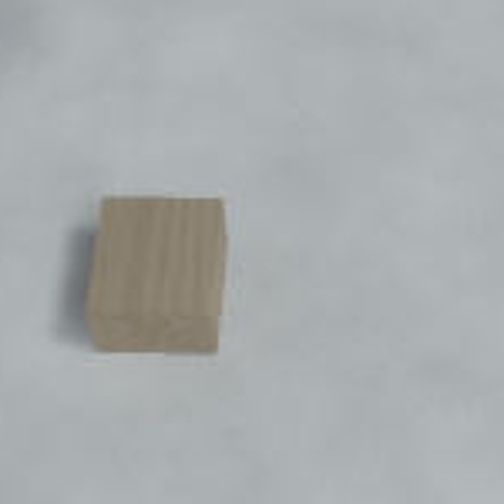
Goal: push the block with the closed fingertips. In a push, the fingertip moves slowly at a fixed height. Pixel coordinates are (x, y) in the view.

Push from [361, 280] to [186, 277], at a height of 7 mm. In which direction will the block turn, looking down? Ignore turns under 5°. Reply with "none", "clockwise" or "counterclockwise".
none
